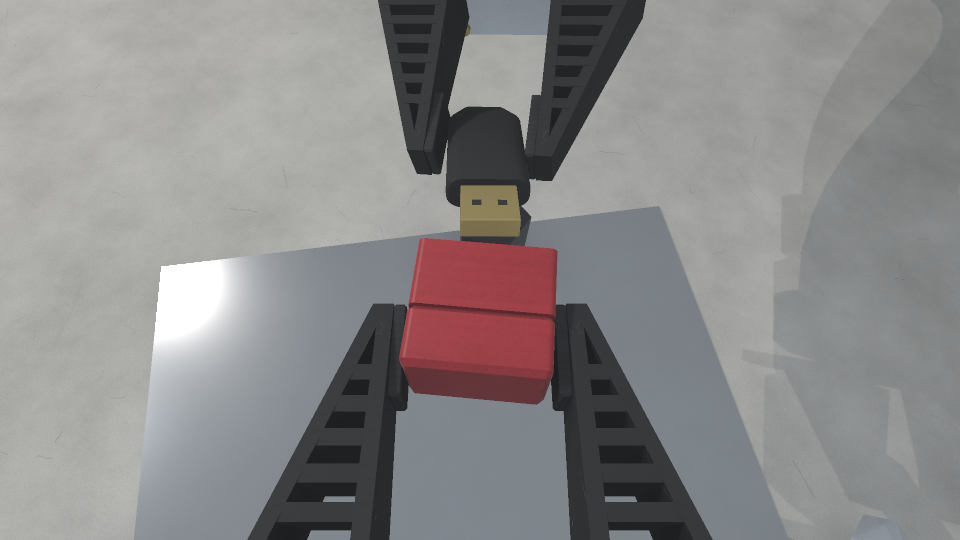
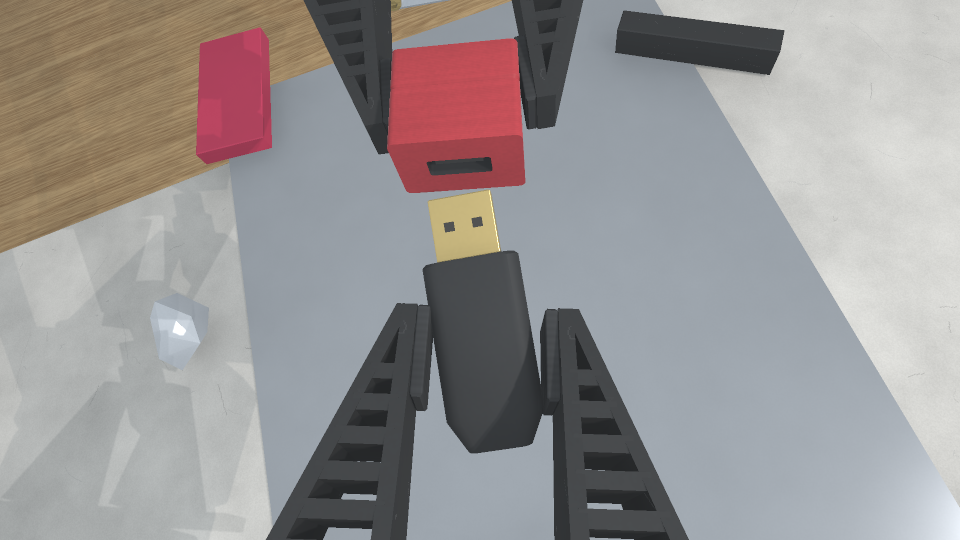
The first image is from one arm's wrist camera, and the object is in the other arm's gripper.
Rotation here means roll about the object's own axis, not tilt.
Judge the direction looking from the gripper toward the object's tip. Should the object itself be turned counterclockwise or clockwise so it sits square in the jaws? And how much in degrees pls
clockwise, 4°
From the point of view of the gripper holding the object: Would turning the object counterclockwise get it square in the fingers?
no
